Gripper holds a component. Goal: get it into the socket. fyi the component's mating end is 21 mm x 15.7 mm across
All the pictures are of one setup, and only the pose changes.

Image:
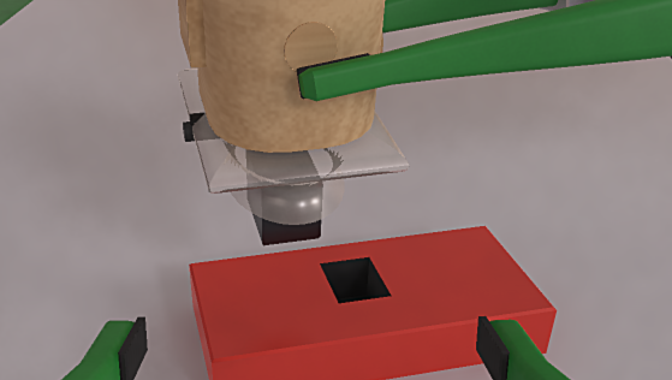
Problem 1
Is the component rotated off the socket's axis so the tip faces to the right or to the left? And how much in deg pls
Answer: 1 deg left
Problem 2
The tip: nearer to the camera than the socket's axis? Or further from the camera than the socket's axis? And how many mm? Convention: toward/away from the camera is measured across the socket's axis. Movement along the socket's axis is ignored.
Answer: 8 mm nearer
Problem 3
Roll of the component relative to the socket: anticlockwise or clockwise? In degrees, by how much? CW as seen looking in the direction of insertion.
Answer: 0 deg
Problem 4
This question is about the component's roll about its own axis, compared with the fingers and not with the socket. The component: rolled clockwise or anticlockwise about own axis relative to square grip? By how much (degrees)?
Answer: 1 deg anticlockwise
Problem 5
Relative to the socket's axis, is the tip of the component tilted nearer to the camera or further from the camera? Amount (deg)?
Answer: 6 deg further
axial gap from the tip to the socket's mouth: 25 mm

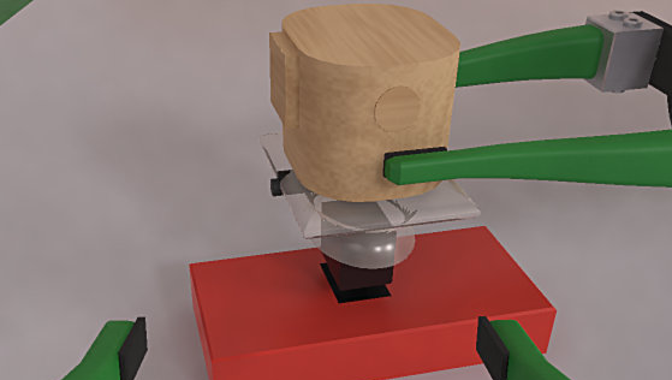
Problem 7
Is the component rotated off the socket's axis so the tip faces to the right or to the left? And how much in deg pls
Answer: 0 deg
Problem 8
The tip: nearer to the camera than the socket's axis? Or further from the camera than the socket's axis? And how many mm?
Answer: 0 mm
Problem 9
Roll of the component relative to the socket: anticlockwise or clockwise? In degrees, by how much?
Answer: 0 deg
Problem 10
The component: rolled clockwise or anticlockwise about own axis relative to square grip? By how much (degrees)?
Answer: 0 deg
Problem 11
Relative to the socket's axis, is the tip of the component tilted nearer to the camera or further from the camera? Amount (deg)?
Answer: 0 deg
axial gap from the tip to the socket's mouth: 4 mm

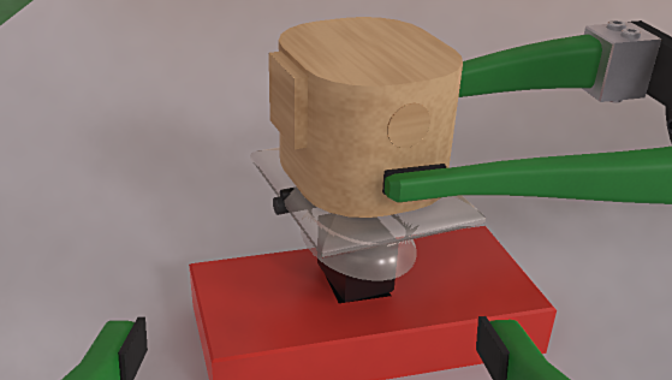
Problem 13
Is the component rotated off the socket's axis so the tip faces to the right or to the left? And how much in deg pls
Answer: 0 deg
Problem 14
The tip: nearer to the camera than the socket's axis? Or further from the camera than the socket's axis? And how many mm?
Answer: 0 mm
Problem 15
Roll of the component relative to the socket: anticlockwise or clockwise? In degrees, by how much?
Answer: 7 deg anticlockwise
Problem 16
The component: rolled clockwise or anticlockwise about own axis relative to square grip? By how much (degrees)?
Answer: 7 deg anticlockwise
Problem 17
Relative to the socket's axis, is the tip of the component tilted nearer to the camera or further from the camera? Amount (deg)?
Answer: 1 deg further
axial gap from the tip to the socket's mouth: 0 mm

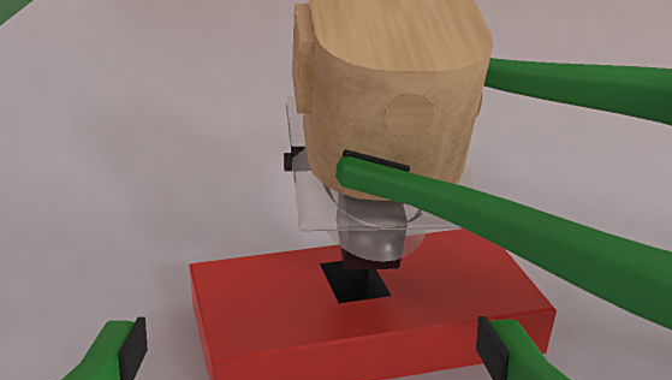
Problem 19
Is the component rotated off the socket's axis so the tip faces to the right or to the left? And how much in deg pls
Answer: 3 deg left
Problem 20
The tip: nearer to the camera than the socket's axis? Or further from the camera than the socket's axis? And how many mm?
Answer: 0 mm
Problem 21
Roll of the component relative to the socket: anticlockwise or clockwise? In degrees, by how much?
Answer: 9 deg clockwise
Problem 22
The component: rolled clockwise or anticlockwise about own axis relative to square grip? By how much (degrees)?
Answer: 26 deg anticlockwise
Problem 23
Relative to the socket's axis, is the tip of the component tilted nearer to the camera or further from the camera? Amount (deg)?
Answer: 10 deg further
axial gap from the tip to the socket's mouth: 12 mm

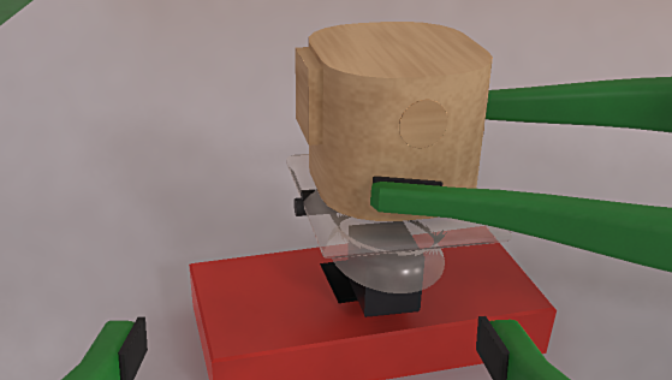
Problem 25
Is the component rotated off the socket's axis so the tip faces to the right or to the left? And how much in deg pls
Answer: 1 deg right
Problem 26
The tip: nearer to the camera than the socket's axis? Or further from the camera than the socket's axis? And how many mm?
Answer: 12 mm nearer
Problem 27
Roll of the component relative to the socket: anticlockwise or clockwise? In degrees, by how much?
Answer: 4 deg clockwise
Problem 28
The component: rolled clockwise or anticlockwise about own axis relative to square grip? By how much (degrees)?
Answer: 19 deg anticlockwise
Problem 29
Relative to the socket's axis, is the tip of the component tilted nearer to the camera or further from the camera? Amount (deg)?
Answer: 3 deg nearer
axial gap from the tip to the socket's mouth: 3 mm

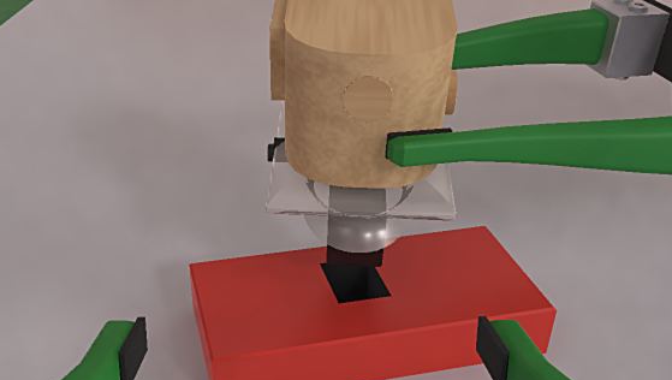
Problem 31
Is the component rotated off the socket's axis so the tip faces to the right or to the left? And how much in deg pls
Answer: 1 deg left
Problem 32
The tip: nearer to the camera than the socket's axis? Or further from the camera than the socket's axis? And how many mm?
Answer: 2 mm further
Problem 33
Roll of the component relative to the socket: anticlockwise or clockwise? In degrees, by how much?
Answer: 17 deg clockwise
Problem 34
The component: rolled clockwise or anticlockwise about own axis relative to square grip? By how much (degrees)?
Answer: 17 deg clockwise
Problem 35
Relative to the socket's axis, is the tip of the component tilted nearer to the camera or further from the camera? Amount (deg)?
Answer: 6 deg further
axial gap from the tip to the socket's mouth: 11 mm

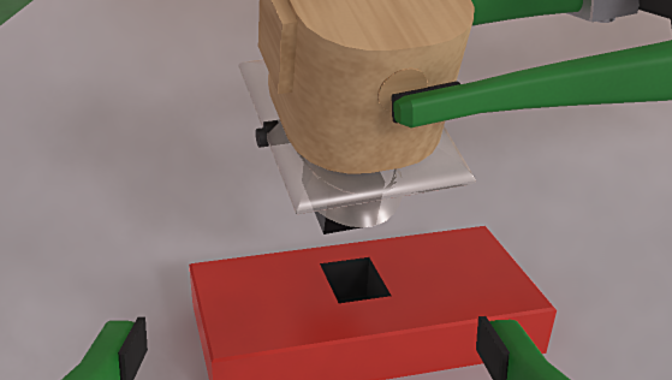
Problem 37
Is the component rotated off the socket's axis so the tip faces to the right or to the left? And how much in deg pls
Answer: 5 deg left
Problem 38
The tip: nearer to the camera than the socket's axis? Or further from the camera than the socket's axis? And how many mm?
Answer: 5 mm further
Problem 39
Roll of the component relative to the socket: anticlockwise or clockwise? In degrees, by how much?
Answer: 3 deg anticlockwise
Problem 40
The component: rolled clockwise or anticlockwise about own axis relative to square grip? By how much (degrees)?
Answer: 0 deg
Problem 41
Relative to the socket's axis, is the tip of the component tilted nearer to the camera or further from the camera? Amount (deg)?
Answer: 17 deg further
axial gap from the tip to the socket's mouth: 22 mm
